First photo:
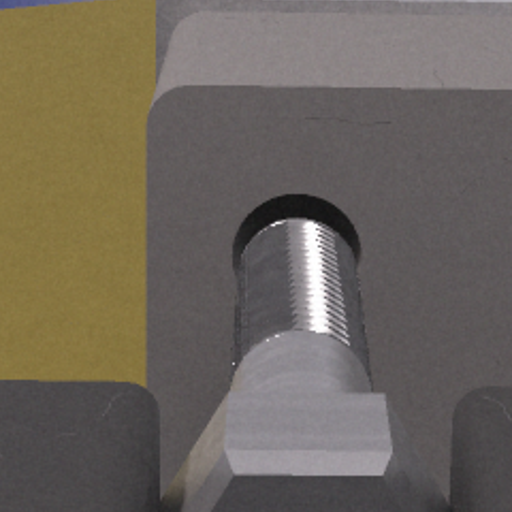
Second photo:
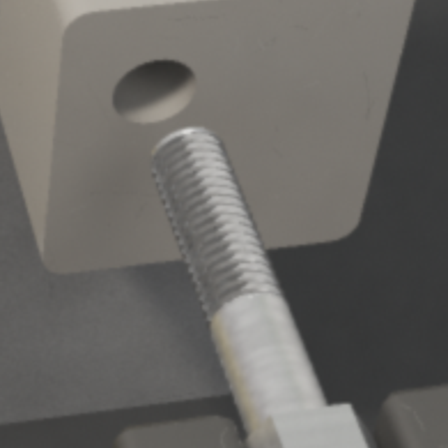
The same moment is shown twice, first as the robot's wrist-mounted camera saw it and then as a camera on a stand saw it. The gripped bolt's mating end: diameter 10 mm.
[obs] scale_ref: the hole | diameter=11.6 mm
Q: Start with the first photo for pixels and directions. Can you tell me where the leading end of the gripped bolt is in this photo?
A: (297, 274)

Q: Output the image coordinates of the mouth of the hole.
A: (296, 256)

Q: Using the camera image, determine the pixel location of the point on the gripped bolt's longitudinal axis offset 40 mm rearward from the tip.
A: (302, 463)

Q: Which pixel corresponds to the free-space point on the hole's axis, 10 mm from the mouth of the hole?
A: (297, 291)

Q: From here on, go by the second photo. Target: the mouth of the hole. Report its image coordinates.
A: (154, 91)

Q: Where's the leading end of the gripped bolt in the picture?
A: (185, 153)

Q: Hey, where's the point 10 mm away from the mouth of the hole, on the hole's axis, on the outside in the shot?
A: (173, 143)

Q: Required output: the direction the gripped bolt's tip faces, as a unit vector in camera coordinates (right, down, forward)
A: [-0.17, -0.71, 0.68]

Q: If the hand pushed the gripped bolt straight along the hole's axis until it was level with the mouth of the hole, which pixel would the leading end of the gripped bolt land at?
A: (156, 74)

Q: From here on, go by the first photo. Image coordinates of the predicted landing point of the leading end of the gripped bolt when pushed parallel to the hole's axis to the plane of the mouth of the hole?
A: (296, 221)

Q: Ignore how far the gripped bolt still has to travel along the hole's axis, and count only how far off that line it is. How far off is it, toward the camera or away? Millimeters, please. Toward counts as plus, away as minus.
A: +3.2 mm

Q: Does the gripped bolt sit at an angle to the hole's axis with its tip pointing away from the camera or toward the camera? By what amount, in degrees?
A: away, 1 degree

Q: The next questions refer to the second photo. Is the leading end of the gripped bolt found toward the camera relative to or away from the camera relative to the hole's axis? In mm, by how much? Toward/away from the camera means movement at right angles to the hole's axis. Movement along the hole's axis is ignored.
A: toward, 3.0 mm

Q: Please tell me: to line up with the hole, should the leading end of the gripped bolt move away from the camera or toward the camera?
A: away

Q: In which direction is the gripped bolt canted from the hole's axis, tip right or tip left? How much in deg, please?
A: left, 1 degree
